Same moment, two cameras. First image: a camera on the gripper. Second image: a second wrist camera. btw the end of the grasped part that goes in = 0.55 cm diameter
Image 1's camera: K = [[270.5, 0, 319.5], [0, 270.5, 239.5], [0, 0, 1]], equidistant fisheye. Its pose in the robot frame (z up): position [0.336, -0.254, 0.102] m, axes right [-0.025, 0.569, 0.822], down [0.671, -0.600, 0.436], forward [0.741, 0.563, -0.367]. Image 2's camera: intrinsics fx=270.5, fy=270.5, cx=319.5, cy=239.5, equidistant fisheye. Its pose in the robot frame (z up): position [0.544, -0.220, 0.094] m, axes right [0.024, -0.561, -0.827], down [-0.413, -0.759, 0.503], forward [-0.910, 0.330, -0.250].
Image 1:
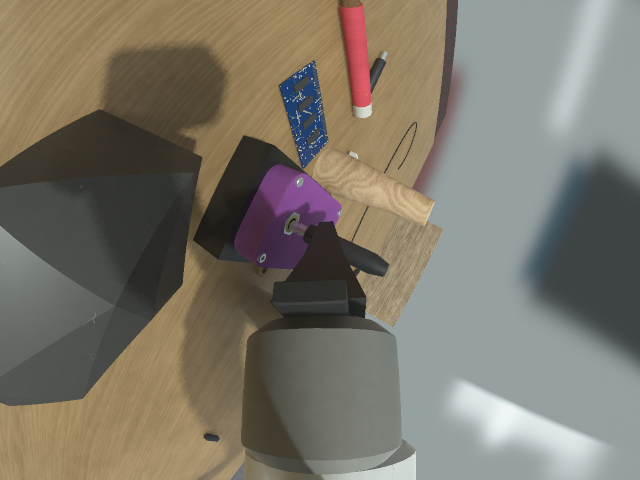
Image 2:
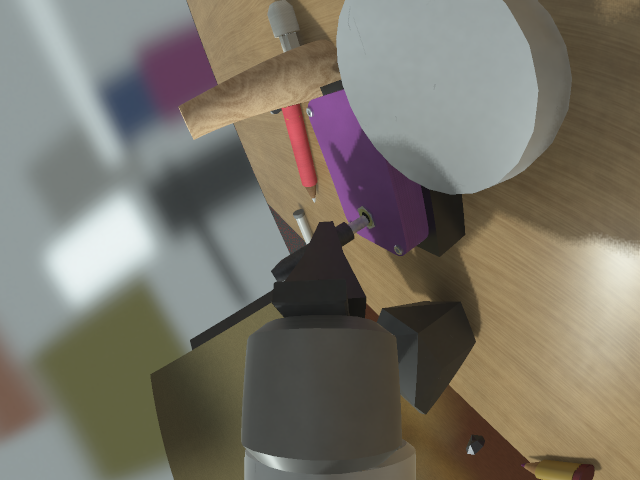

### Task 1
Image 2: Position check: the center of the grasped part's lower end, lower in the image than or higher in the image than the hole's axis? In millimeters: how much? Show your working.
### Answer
Tip at [366, 219], hole at [365, 217]
Gap along the axis ≈ 0.2 mm
Pushed straight in, it lands at [367, 219]
Its miss has a component of 1.8 px down in the image
Scale that way ≈ 2.06 px/mm
Offset = 1.8 / 2.06 = 0.9 mm
Final answer: Lower, 0.9 mm
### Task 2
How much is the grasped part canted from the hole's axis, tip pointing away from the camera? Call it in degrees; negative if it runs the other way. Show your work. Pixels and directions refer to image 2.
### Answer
If it were straight, the grasped part would be seen about 65° from end-on
It's seen about 67° from end-on
Its back end leans 67 - 65 = 2° farther from the camera, so its tip points closer to the camera
Final answer: -2
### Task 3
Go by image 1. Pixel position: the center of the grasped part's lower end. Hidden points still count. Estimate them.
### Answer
[291, 224]
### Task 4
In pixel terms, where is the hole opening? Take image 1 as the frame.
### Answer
[291, 223]
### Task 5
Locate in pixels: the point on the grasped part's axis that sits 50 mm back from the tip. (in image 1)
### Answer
[382, 268]
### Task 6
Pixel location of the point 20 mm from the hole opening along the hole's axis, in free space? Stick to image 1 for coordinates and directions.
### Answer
[325, 241]
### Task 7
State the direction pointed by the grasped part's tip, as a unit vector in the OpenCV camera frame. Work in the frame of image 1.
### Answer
[-0.83, -0.40, 0.39]
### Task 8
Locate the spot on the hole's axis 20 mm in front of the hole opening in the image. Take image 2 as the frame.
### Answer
[332, 238]
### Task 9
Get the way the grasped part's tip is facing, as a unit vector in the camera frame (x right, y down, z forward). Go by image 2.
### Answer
[0.83, -0.51, 0.21]
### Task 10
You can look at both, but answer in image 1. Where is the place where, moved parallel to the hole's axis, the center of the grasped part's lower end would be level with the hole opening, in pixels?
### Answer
[290, 224]
